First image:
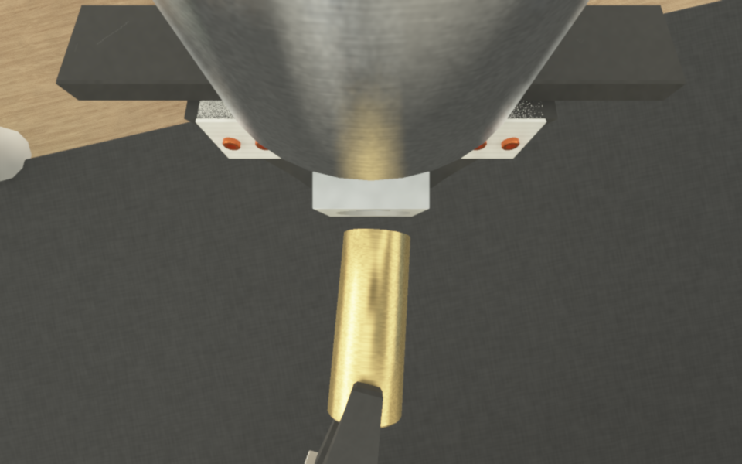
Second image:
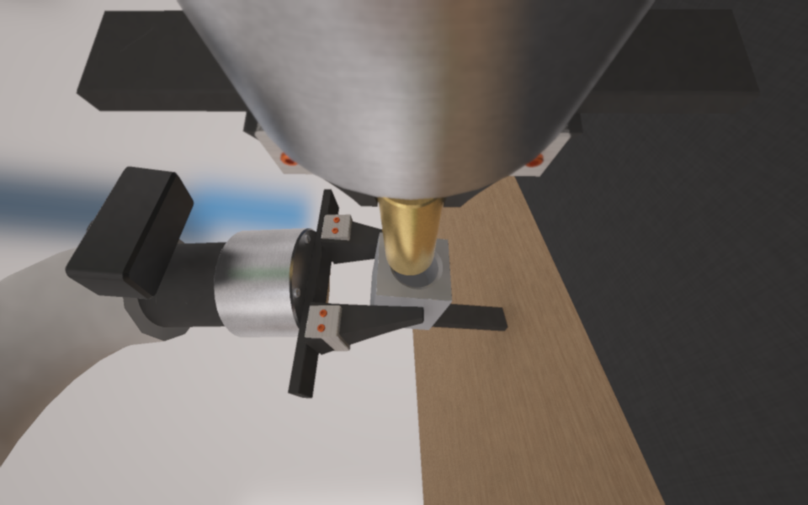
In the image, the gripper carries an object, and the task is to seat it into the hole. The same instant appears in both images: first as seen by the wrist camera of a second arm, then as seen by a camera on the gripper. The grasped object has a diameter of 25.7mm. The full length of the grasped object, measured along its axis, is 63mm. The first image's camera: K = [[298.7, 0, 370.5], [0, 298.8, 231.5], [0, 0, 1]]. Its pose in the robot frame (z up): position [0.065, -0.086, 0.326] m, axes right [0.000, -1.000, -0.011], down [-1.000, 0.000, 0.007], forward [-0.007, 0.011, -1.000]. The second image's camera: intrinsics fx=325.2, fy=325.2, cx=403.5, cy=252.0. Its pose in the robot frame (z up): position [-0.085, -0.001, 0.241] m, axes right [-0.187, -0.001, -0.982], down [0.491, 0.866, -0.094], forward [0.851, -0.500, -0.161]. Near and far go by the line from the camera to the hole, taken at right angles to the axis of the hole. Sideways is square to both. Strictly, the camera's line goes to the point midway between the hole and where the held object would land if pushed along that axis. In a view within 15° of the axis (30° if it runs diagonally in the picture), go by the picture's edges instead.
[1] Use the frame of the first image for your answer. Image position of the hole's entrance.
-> [373, 213]
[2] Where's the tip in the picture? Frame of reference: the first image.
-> [377, 235]
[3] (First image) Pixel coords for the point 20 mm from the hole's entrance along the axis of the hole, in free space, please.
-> [373, 262]
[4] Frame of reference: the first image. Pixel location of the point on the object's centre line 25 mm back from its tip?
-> [372, 301]
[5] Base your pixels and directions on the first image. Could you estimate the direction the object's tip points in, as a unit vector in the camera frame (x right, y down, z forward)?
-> [0.07, -0.98, 0.19]
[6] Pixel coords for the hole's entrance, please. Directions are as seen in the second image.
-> [416, 264]
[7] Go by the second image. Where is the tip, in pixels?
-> [409, 252]
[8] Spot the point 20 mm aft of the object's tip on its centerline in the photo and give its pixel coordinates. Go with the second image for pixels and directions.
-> [410, 234]
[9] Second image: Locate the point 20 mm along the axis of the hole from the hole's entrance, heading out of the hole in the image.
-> [424, 246]
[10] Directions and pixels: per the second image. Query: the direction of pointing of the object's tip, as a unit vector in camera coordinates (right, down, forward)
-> [0.01, 0.44, 0.90]
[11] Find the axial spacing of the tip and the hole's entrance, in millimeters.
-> 9.2
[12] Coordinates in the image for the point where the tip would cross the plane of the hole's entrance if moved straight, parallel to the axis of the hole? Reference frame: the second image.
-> [406, 261]
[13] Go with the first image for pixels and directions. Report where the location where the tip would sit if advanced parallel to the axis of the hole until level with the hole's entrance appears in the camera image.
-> [377, 212]
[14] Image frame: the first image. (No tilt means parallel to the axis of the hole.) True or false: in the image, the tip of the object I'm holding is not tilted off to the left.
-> True
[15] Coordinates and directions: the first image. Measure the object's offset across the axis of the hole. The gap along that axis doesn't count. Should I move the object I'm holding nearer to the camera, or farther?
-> I should move it farther.
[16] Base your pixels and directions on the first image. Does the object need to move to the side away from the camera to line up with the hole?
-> Yes
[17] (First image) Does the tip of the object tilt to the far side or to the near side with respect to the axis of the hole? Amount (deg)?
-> 10 deg to the far side
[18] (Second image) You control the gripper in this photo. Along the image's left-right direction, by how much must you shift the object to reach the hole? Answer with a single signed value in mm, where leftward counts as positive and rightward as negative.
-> -5.7 mm
